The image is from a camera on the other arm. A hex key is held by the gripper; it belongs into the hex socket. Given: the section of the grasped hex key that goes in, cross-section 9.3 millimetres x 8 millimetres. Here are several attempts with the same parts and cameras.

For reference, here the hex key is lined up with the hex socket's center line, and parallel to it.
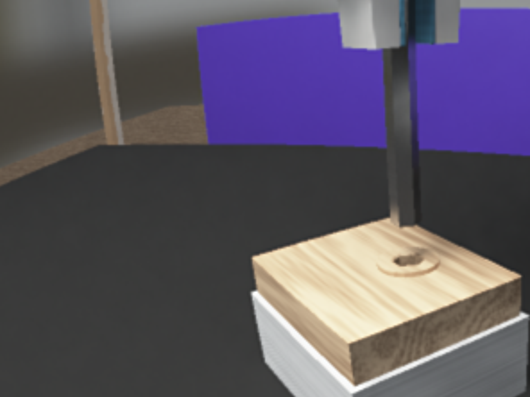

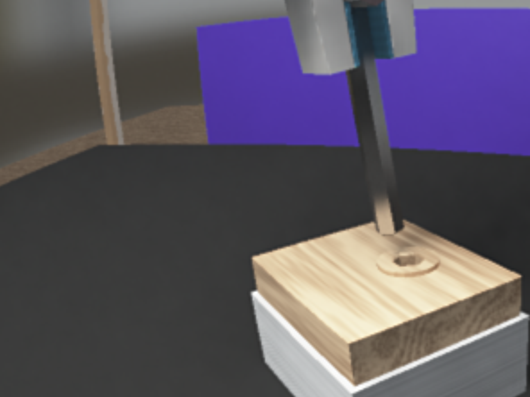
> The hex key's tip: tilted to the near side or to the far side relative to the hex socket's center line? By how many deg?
1.7 deg to the far side
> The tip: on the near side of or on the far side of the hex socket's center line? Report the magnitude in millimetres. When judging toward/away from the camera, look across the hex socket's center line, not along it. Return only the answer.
6 mm to the far side
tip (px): [390, 230]

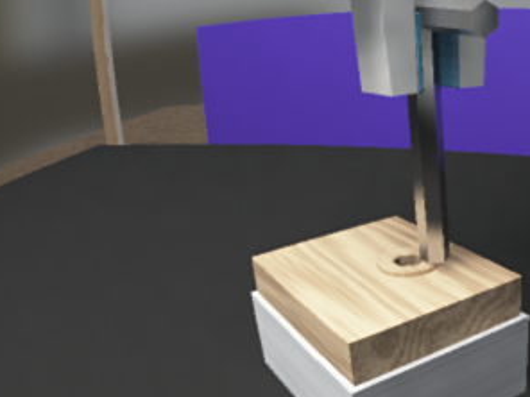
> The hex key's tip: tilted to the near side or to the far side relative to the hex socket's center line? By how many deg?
5.3 deg to the far side
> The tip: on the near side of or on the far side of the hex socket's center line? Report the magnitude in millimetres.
2 mm to the near side
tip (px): [435, 258]

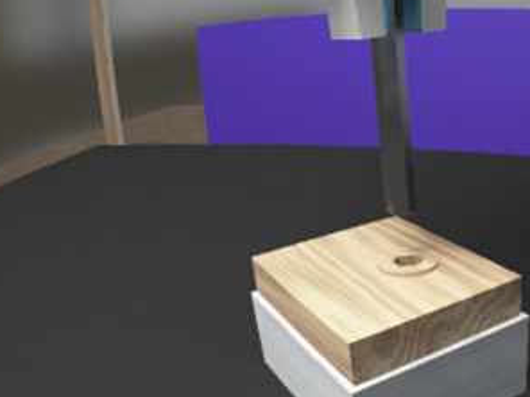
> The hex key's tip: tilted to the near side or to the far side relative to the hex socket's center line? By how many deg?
0.7 deg to the far side
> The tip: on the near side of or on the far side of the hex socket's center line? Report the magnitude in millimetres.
2 mm to the far side
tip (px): [401, 211]
